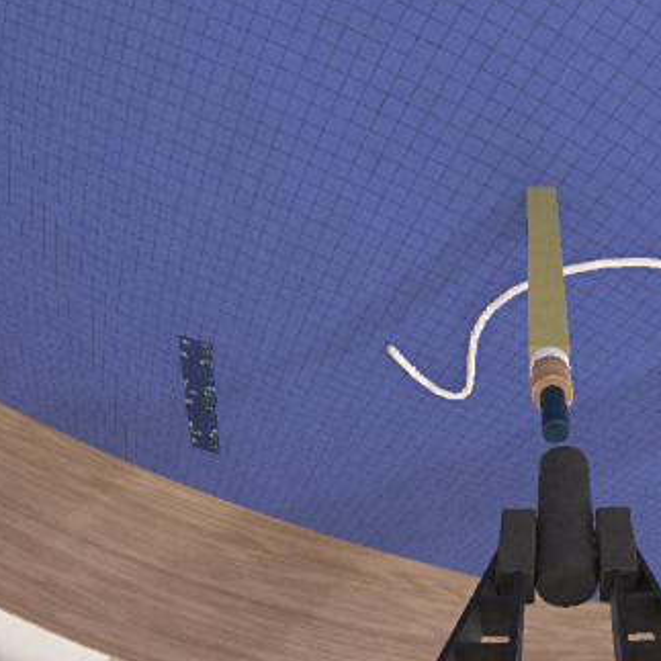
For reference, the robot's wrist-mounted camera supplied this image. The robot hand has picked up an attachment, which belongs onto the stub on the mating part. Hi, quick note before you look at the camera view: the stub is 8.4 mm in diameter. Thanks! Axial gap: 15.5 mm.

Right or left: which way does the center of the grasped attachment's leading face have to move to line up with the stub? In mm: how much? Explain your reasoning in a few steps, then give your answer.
Leading end at (563, 465), stub at (556, 433)
Gap along the axis ≈ 15.5 mm
Pushed straight on, it lands at (560, 437)
Its miss has a component of 3.9 px right
Scale that way ≈ 3.35 px/mm
Offset = 3.9 / 3.35 = 1.2 mm
Answer: Left, 1.2 mm

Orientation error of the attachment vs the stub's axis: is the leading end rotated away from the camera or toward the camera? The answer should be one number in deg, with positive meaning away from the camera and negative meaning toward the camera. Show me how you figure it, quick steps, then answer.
Leading end at (563, 465)
30 mm back along its center line: (565, 537)
If it were straight, that would be at (571, 535)
The difference has a component of 1.6 px away from the camera
At about 3.19 px/mm, that's 1.6 / 3.19 = 0.5 mm
Its back end leans asin(0.5 / 30) = 1° that way, so its leading end points toward the camera
Answer: -1

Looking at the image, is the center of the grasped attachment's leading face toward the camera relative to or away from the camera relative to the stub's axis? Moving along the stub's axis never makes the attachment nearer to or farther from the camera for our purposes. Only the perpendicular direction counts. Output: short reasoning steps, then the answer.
Leading end at (563, 465), stub at (556, 433)
Gap along the axis ≈ 15.5 mm
Pushed straight on, it lands at (560, 437)
Its miss has a component of 4.8 px away from the camera
Scale that way ≈ 2.87 px/mm
Offset = 4.8 / 2.87 = 1.7 mm
Answer: Away
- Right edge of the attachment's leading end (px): (588, 463)
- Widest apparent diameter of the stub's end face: 24 px
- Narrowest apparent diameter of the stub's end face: 21 px
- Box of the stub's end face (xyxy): [544, 422, 568, 443]
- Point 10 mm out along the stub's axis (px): (558, 450)
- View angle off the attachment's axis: 35 degrees
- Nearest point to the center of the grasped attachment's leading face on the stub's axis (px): (559, 461)
